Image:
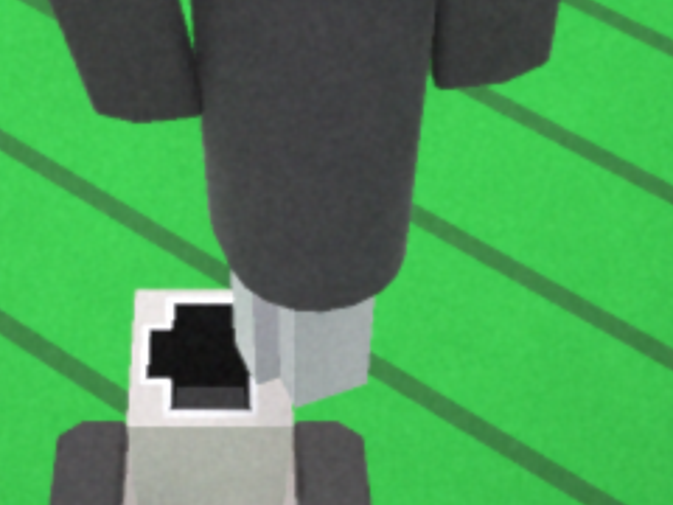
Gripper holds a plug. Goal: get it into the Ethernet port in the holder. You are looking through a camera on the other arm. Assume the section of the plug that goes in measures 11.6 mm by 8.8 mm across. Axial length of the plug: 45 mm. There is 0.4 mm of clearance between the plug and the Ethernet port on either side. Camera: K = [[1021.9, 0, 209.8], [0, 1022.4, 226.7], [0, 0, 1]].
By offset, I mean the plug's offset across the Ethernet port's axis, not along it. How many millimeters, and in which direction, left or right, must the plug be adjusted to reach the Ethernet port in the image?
8.4 mm, left

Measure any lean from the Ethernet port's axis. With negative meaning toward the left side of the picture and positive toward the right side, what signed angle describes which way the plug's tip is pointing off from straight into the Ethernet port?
+4°

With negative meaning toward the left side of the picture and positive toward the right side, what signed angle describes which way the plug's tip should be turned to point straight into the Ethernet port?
-4°

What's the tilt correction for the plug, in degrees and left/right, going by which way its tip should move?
4° left

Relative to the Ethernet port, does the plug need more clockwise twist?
Yes.

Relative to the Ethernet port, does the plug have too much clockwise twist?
No.

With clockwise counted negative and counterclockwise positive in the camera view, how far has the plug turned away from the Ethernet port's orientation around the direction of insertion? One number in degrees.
+20°

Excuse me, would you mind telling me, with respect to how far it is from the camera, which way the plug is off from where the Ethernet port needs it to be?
Too near the camera
